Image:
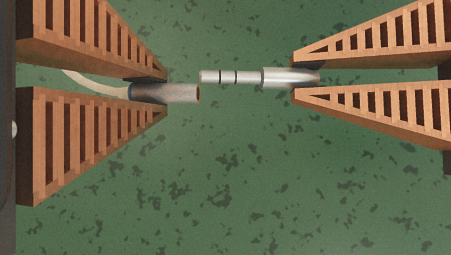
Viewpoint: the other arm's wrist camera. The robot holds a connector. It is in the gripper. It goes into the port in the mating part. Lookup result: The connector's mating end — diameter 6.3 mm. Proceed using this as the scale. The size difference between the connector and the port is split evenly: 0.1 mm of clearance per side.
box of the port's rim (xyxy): [196, 86, 199, 100]
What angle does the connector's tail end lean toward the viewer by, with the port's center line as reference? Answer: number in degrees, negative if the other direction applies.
-17.0
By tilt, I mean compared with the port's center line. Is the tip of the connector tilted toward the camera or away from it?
toward
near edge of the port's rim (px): (196, 93)
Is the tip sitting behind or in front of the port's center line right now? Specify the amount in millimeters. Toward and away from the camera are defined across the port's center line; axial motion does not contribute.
Unclear from this view: probably between 9 mm in front and 1 mm behind. A closer look or another angle would help.
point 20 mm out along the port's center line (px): (240, 93)
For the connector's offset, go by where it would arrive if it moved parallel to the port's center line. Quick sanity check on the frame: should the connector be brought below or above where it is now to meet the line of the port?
Below
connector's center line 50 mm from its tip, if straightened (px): (308, 76)
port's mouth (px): (198, 93)
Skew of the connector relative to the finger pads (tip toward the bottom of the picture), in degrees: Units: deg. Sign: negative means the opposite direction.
0.0
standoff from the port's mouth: 1 mm
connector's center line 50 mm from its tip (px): (300, 78)
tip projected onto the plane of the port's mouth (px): (197, 76)
